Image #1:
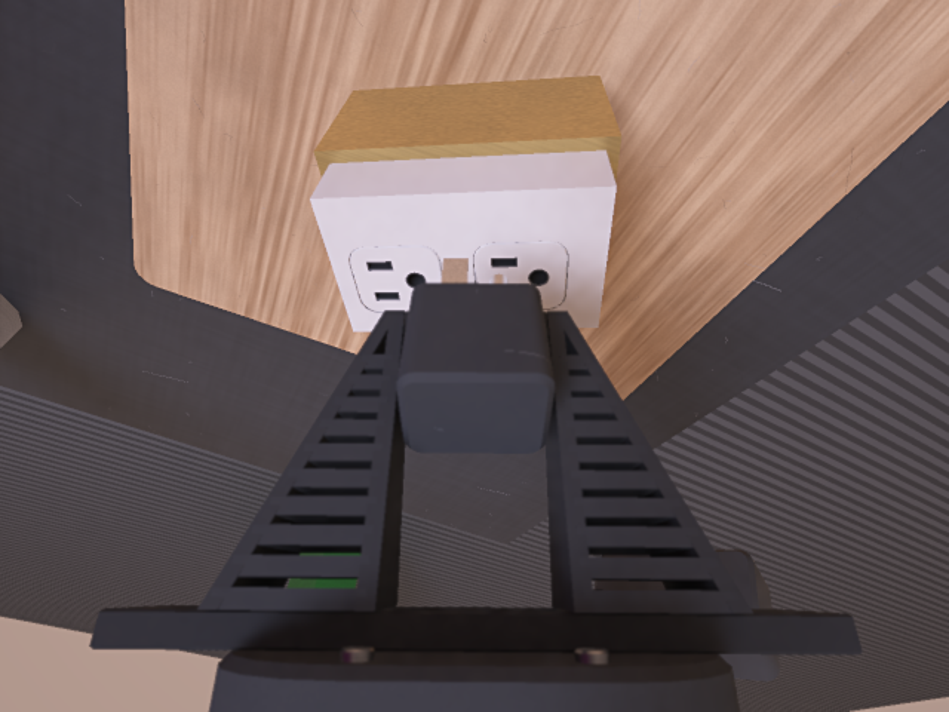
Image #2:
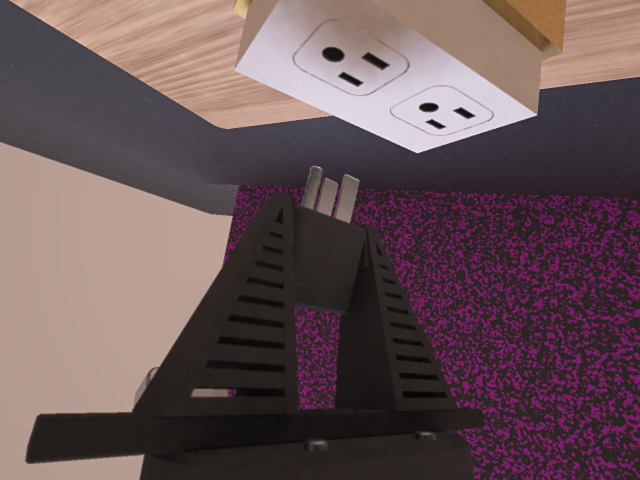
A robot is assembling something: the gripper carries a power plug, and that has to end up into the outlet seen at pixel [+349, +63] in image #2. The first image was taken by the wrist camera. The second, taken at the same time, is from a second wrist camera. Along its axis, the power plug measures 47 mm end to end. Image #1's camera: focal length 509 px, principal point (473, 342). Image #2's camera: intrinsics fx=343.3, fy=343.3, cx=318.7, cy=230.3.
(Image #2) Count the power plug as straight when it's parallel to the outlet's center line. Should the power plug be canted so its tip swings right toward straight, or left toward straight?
Left

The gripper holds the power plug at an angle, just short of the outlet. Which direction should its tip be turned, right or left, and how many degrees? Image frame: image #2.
Left, 4.2 degrees

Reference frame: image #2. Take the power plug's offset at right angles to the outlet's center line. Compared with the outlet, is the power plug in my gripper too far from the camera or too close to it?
It's too far from the camera.

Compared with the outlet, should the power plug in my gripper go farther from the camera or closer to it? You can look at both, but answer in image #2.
It should go closer to the camera.
